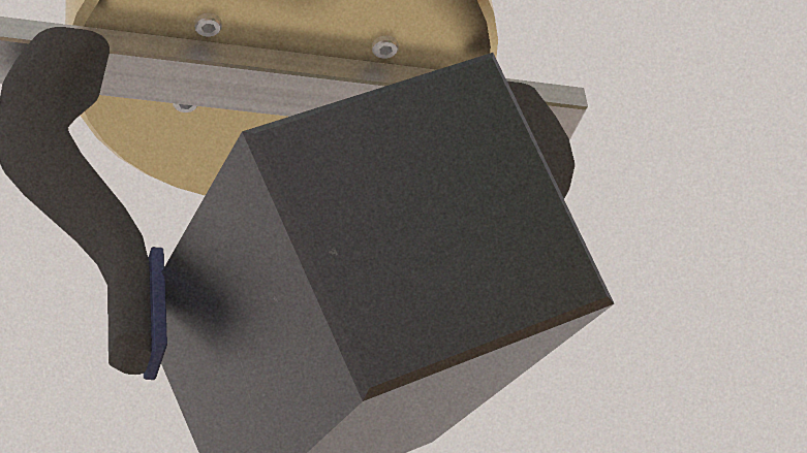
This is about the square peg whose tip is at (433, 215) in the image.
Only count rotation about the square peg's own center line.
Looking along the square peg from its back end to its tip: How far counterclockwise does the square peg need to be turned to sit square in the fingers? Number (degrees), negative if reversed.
25
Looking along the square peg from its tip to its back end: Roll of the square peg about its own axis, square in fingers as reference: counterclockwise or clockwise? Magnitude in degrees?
Counterclockwise, 25 degrees
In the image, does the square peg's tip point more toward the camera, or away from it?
Toward
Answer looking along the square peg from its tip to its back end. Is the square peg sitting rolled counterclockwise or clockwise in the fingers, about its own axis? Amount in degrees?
Counterclockwise, 25 degrees
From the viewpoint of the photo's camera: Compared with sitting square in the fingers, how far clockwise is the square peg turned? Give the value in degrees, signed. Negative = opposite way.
-25
